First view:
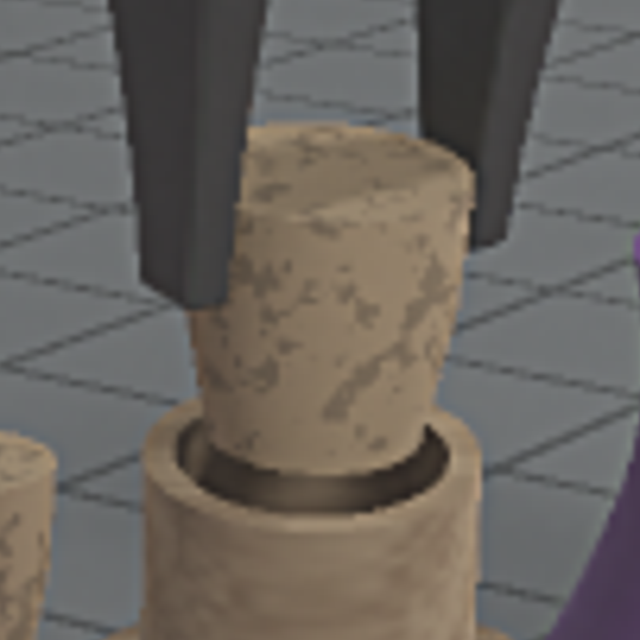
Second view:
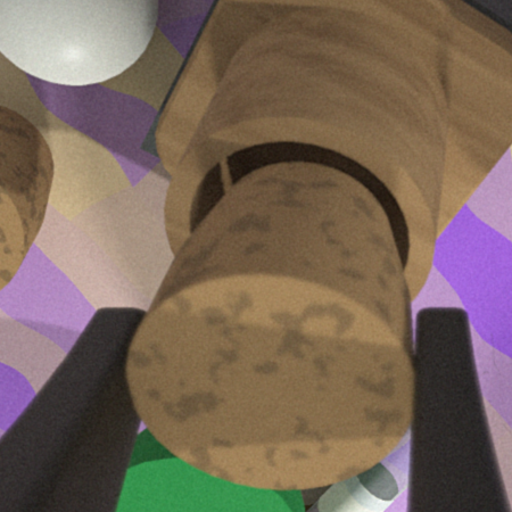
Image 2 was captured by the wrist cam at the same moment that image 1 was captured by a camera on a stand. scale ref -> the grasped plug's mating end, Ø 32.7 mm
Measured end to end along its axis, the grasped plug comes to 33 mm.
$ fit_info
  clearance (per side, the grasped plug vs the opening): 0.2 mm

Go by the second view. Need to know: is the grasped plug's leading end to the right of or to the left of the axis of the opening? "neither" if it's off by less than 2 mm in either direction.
neither
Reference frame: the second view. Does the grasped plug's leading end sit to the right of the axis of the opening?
yes
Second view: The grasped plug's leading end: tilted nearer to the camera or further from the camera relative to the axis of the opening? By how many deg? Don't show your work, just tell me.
further, 3°
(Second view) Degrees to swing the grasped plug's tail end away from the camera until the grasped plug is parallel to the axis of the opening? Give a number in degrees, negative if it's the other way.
3
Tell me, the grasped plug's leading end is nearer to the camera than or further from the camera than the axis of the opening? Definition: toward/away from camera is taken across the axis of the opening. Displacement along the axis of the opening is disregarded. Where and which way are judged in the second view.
nearer
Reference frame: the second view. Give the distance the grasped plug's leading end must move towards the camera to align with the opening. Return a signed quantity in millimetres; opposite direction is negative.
-1.5
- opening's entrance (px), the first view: (311, 452)
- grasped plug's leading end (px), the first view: (313, 431)
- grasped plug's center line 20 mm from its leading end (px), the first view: (321, 276)
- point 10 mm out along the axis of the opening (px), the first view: (313, 378)
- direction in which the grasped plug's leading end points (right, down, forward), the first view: [-0.03, 0.94, 0.34]
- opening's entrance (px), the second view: (299, 238)
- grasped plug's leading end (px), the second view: (303, 239)
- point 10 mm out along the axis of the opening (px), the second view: (287, 278)
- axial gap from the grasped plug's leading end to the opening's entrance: 2.1 mm
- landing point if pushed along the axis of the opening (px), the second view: (306, 231)
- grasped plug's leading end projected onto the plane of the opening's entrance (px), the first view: (313, 446)
